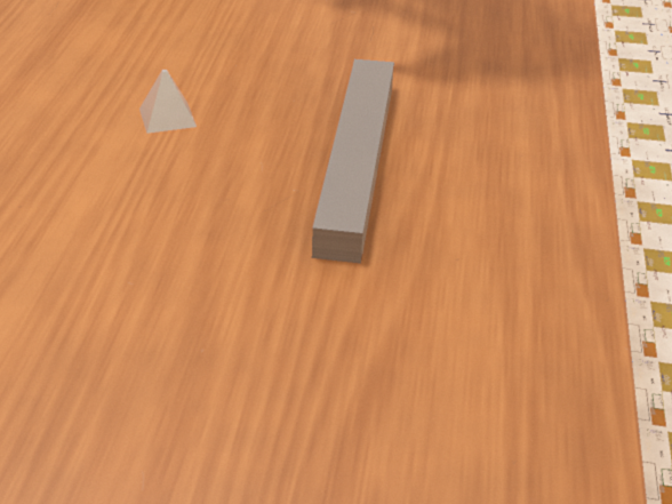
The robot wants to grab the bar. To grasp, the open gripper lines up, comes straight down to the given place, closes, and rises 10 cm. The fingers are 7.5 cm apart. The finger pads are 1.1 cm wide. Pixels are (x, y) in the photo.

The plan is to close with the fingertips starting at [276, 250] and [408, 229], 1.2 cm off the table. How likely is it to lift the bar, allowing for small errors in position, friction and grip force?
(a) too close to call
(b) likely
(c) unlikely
a
